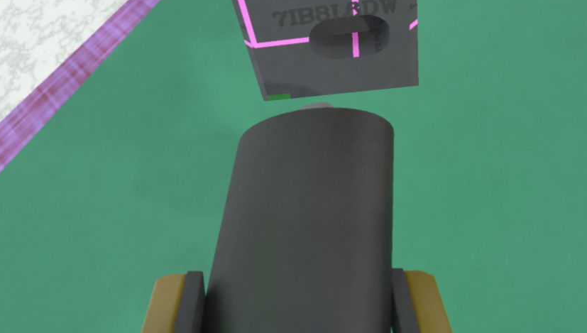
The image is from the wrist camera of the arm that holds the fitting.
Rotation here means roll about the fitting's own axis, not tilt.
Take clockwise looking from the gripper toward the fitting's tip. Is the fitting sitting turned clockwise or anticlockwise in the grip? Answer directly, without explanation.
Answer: Anticlockwise
